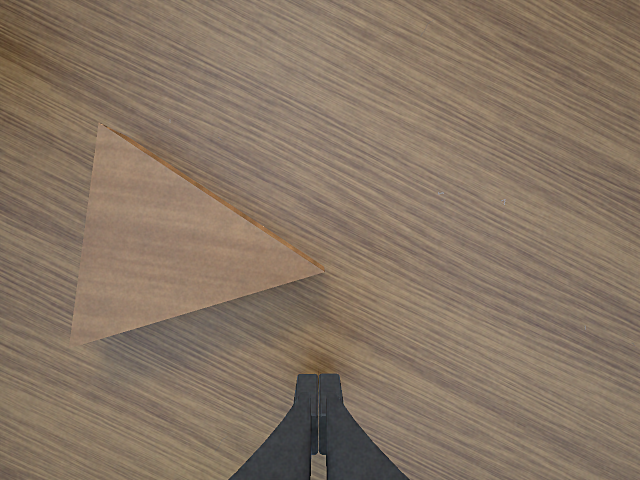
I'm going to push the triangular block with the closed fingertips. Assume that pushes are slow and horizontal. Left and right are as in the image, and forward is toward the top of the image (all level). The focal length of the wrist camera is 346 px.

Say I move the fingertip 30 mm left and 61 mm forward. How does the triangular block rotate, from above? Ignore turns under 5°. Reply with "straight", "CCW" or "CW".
CCW

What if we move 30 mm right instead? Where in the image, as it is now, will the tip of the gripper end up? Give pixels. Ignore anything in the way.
(396, 389)

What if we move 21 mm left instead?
(263, 389)

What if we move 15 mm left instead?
(279, 389)

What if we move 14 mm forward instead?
(318, 353)
